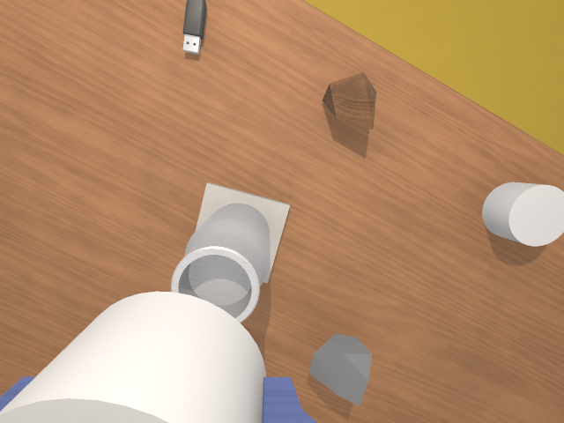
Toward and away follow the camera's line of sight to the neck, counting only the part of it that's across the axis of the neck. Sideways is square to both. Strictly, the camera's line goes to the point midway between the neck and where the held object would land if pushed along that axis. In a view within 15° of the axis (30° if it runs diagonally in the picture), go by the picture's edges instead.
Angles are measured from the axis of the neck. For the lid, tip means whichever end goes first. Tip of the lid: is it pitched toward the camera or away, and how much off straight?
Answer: Toward, 7.2°
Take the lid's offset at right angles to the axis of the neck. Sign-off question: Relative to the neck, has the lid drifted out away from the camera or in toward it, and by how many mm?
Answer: In toward the camera, 7 mm
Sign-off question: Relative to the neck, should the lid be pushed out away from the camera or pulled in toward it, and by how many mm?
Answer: Out away from the camera, 7 mm
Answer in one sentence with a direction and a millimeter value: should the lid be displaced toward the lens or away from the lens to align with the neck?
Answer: It should be displaced 7 mm away from the lens.
